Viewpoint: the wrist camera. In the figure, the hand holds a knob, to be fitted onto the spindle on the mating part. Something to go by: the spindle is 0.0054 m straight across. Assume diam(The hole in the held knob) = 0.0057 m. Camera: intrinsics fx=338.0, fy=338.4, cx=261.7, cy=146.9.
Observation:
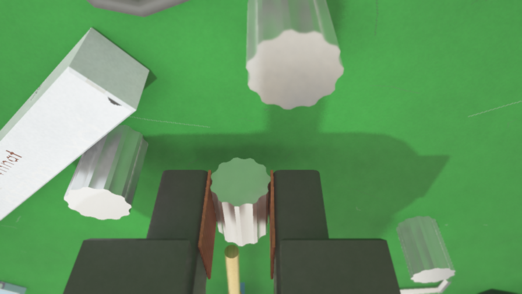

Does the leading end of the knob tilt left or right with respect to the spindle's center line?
right

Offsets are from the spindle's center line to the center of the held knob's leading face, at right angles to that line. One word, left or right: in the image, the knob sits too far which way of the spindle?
right

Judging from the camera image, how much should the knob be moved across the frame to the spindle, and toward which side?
4.5 mm toward the left

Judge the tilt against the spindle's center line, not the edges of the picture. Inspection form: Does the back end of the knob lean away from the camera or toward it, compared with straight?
The back end leans 2° away from the camera.

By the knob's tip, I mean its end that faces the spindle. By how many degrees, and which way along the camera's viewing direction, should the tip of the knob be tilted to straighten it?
2° away from the camera
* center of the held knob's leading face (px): (243, 221)
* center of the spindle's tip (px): (231, 251)
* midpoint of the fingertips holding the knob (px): (242, 190)
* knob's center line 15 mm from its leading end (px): (241, 195)
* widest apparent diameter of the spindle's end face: 15 px
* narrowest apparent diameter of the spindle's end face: 14 px
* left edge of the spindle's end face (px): (224, 251)
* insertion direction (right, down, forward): [-0.04, 0.65, 0.76]
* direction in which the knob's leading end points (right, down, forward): [0.00, 0.67, 0.74]

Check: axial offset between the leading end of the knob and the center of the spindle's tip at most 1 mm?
no
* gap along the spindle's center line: 22.2 mm
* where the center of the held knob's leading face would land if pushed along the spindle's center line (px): (243, 250)
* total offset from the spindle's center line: 4.5 mm
